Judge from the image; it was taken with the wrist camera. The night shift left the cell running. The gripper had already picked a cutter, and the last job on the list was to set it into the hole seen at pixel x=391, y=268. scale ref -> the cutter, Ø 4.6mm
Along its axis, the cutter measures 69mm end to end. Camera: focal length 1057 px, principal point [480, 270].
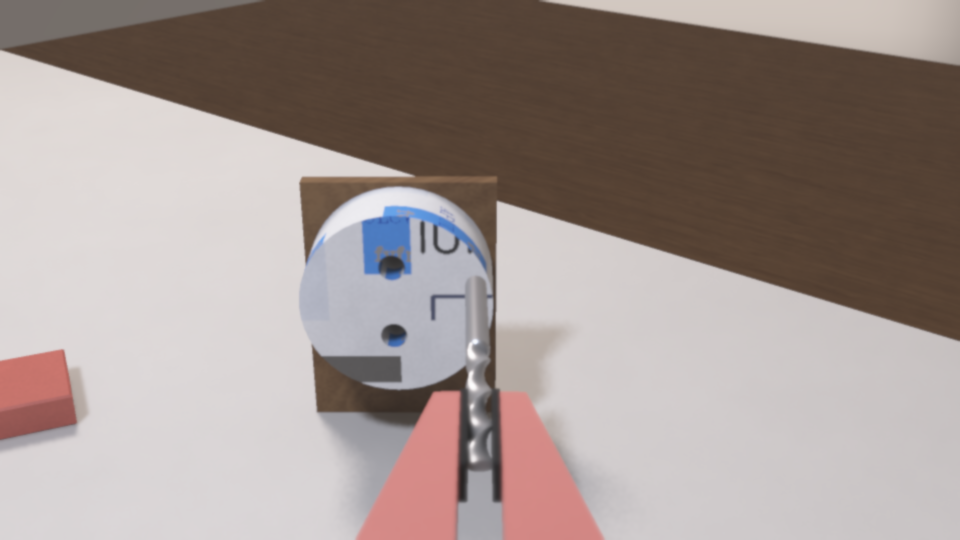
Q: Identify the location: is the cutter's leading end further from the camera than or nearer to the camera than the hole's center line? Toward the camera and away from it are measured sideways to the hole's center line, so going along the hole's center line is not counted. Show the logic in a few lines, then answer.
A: Leading end at [475, 284], hole at [391, 268]
Gap along the axis ≈ 15.7 mm
Pushed straight in, it lands at [476, 254]
Its miss has a component of 21.4 px nearer to the camera
Scale that way ≈ 4.0 px/mm
Offset = 21.4 / 4.0 = 5.4 mm
=> nearer
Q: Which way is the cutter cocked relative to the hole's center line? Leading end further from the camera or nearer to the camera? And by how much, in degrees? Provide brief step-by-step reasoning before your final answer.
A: Leading end at [475, 284]
50 mm back along its center line: [479, 403]
If it were straight, that would be at [474, 412]
The difference has a component of 8.9 px nearer to the camera
At about 5.02 px/mm, that's 8.9 / 5.02 = 1.8 mm
Its tail end leans asin(1.8 / 50) = 2° that way, so its leading end points further from the camera
=> further, 2°
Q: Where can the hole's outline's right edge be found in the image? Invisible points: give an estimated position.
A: [405, 269]
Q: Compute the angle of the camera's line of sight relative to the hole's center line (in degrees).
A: 25°
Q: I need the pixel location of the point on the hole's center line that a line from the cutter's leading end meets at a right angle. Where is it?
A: [386, 298]
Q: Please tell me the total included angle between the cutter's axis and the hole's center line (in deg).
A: 2°
